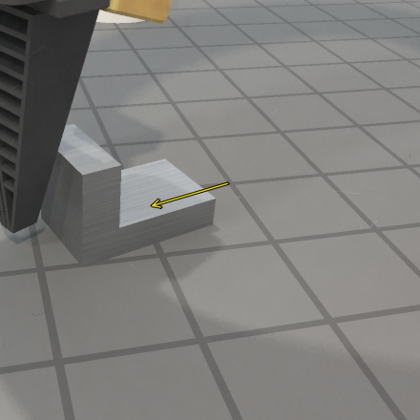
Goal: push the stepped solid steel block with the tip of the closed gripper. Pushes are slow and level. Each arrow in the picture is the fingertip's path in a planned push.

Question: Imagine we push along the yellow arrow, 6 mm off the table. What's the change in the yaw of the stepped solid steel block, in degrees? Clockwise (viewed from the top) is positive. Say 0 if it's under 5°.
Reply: 0
